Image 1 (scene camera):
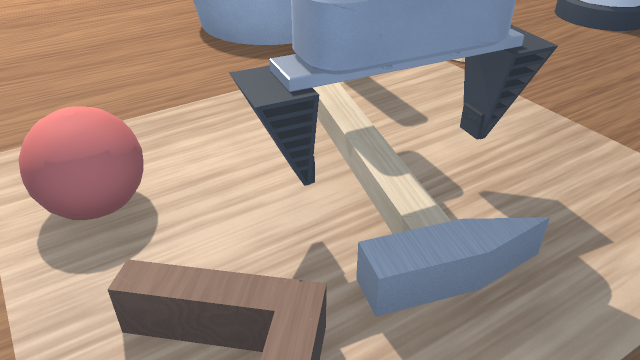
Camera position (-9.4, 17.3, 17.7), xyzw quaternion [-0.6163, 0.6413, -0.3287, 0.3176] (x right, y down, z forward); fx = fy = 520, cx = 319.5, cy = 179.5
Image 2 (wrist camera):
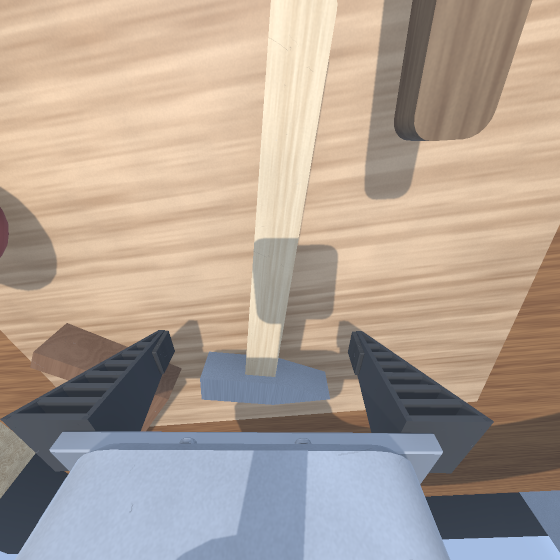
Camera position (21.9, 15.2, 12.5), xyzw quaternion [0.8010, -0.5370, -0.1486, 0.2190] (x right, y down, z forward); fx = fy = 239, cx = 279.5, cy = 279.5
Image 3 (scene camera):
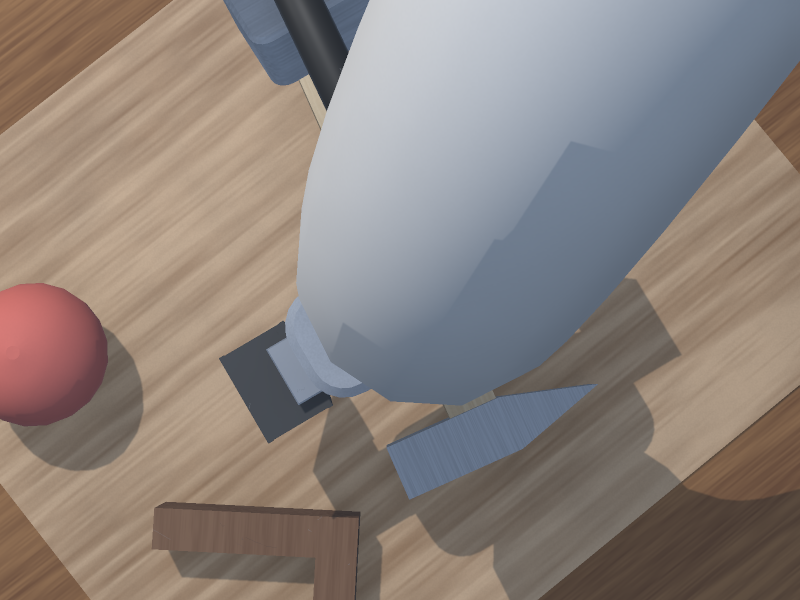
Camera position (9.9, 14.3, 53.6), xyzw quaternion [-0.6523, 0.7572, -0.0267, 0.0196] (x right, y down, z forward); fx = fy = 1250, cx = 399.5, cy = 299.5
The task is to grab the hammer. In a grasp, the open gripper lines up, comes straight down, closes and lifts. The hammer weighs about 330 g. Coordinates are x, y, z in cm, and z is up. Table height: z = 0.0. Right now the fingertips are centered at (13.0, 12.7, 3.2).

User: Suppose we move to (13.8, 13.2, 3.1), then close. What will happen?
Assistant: The fingers miss it, and close on air.

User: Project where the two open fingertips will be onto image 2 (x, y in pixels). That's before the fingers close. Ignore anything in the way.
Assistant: (166, 323) and (348, 324)

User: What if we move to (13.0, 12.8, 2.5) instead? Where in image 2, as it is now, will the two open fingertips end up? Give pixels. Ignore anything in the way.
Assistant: (175, 330) and (344, 330)

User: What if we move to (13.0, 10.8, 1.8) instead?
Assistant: (213, 332) and (370, 332)
